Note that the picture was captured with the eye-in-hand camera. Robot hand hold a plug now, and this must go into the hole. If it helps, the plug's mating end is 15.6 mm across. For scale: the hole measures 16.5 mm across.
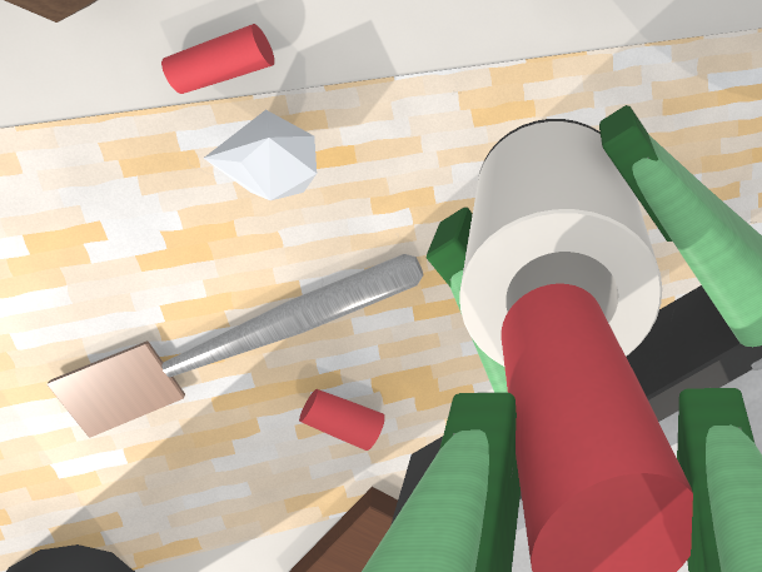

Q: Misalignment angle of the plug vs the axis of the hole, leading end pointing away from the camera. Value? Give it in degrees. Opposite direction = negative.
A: 1
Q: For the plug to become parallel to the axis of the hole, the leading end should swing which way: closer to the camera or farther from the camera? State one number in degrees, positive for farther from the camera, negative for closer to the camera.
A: -1
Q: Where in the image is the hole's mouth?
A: [562, 300]
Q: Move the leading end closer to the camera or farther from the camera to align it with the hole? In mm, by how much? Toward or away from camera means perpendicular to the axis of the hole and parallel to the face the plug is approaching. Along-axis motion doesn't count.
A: 0 mm
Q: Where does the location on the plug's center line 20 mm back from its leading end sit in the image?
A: [586, 438]
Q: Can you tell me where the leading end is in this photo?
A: [552, 328]
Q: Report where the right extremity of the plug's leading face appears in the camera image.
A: [602, 319]
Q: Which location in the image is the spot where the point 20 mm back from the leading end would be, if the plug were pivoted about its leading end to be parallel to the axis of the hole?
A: [558, 446]
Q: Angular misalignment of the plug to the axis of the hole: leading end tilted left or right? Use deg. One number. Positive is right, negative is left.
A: -9
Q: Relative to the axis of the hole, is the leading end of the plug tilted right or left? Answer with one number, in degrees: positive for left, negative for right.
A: 9
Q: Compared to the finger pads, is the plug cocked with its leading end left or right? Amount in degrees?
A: 14° left
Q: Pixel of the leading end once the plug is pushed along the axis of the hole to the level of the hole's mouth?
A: [551, 302]
